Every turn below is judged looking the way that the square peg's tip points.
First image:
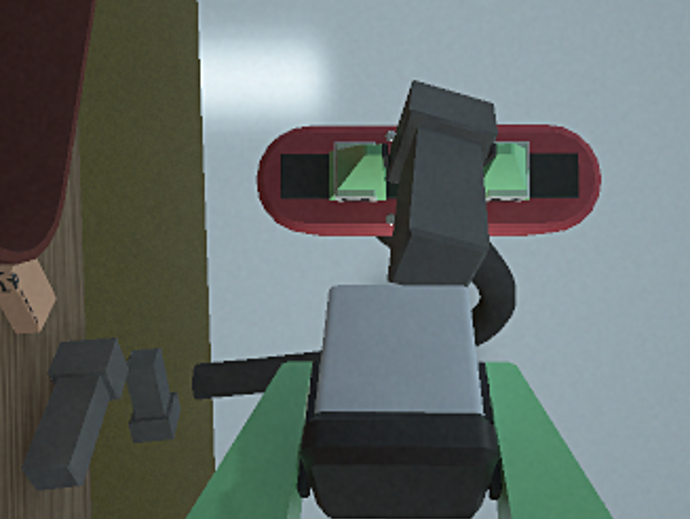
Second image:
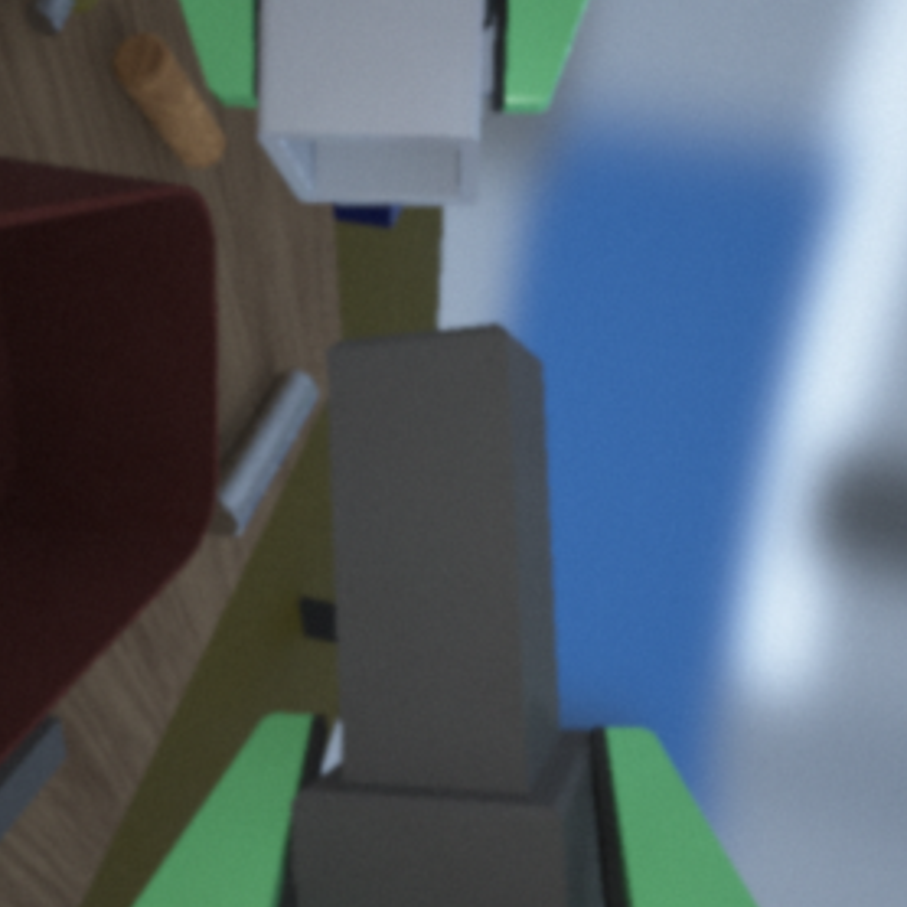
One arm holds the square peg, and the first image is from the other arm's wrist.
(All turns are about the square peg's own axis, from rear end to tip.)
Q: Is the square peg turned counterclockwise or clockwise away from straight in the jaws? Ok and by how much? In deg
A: 16.0 deg counterclockwise
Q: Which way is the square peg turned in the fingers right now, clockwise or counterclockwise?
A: counterclockwise
